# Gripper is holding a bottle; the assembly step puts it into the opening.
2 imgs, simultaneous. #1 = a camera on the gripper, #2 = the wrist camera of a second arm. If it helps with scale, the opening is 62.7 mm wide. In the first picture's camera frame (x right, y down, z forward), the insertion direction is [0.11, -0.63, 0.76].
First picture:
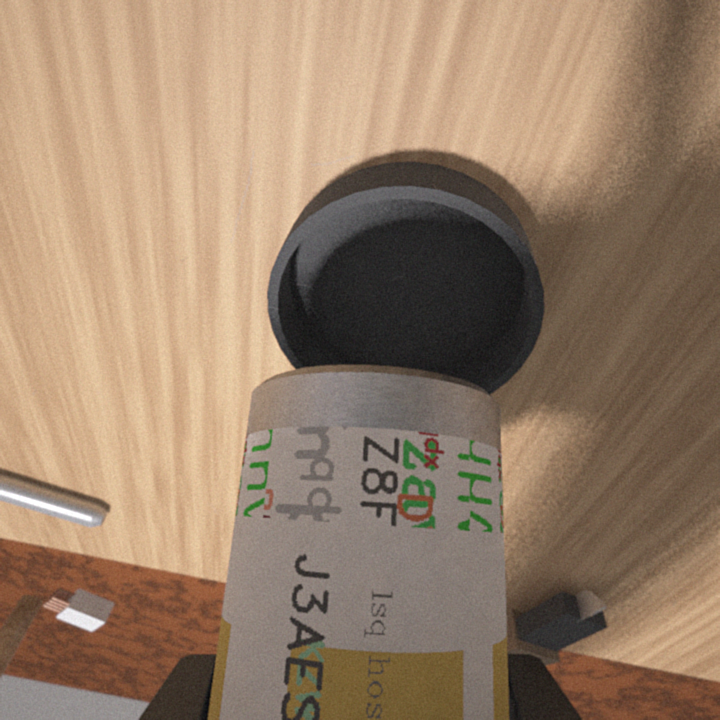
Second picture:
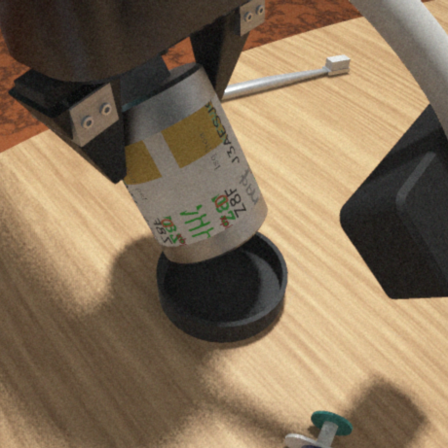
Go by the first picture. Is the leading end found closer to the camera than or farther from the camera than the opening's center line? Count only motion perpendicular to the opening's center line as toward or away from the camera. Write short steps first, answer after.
The first picture: leading end at (374, 399), opening at (401, 321)
The second picture: leading end at (216, 231), opening at (222, 270)
Let g be the gap along the axis, d the offset away from the first picture's camera, and s the offset to the right in the first picture
s ≈ -4.2 mm
In the first picture it looks 18.3 mm out along the axis: 0.58 g + 0.82 d + 0.02 s = 18.3
In the second picture it looks -3.9 mm across the axis (right is positive): -0.77 d - 0.64 s = -3.9
Solving: g = 19.6 mm, d = 8.6 mm
Final answer: Farther
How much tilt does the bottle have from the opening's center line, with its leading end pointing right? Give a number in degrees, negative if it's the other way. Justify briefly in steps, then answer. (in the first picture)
Leading end at (374, 399)
50 mm back along its center line: (361, 643)
If it were straight, that would be at (345, 625)
The difference has a component of 17.4 px right
At about 5.68 px/mm, that's 17.4 / 5.68 = 3.1 mm
Its rear end leans asin(3.1 / 50) = 4° that way, so its leading end points left
Final answer: -4
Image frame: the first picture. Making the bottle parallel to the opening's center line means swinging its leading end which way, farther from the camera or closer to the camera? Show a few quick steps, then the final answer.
If it were straight, the bottle would be seen about 44° from end-on
It's seen about 76° from end-on
Its rear end leans 76 - 44 = 32° farther from the camera, so its leading end points closer to the camera
Final answer: Farther
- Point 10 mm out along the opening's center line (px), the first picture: (398, 346)
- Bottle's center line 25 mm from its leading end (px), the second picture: (194, 188)
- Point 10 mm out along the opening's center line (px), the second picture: (223, 257)
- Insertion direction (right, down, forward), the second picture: [0.00, 0.58, 0.82]
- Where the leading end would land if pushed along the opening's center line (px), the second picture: (215, 256)
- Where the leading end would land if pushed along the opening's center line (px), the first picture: (381, 346)
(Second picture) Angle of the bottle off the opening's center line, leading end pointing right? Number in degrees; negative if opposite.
+26
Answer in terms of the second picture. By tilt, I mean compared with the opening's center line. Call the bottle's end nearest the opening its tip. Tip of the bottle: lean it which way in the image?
Left
